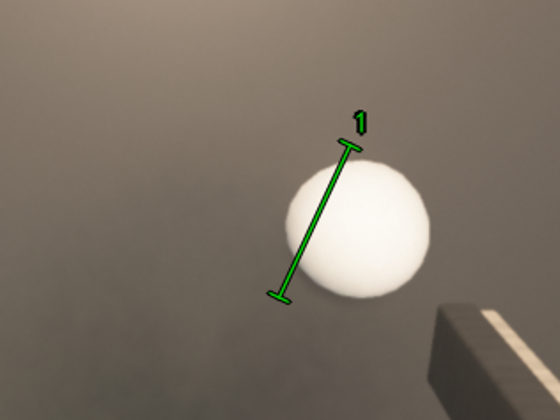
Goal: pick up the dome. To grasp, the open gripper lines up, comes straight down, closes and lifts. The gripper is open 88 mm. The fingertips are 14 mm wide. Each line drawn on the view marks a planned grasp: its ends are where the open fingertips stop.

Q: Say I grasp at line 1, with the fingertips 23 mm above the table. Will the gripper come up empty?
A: Yes.
